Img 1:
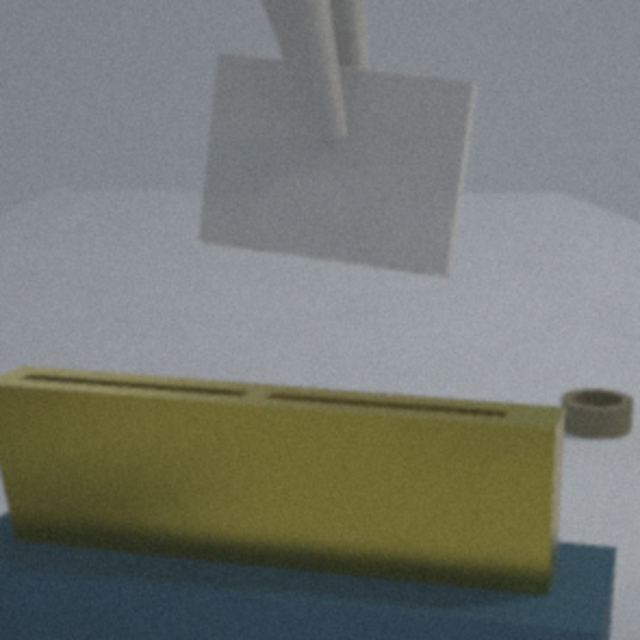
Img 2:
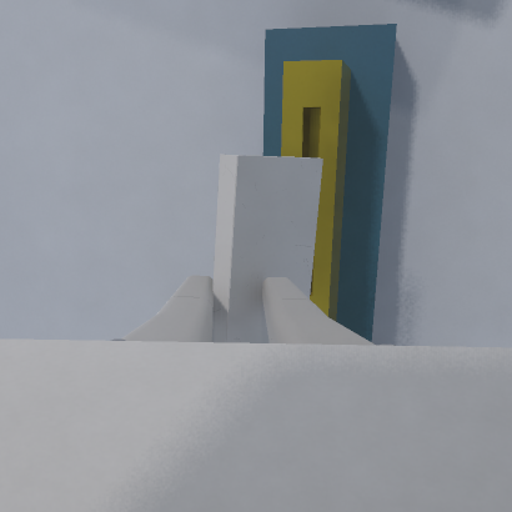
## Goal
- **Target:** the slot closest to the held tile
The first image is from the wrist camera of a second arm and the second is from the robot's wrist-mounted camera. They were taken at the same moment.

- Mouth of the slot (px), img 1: (385, 404)
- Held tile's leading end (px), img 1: (323, 259)
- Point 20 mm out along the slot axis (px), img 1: (382, 322)
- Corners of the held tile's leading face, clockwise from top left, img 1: (198, 240), (446, 275), (450, 278), (207, 243)
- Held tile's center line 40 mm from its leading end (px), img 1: (346, 75)
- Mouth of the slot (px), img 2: (307, 205)
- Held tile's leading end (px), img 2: (305, 271)
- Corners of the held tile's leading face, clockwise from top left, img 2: (308, 157), (323, 158), (302, 376), (288, 372)
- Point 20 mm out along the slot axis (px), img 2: (298, 216)
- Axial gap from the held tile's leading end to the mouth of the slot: 34.6 mm
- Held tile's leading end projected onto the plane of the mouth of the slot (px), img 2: (319, 243)
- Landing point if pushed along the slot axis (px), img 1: (332, 405)
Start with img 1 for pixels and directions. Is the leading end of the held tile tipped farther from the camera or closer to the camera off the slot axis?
Closer
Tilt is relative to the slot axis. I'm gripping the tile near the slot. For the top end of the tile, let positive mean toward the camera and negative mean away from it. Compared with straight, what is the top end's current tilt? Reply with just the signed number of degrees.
-15
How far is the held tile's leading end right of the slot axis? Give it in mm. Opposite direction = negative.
-12.7
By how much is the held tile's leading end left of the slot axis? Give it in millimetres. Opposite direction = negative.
+12.7
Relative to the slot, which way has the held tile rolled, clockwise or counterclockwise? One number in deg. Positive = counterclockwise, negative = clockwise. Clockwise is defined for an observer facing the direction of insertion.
-2
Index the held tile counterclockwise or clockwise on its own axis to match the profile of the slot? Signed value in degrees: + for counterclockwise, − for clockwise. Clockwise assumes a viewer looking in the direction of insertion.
+2
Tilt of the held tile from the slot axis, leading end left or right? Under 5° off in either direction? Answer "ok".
Left
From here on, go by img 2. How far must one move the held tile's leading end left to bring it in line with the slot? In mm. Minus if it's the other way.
+4.3
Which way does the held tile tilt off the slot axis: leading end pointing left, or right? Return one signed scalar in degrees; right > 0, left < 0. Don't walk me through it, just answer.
+18
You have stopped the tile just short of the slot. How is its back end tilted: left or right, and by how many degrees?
Left, 18°
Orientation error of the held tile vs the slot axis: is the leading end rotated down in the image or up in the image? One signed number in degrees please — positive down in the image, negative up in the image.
+4
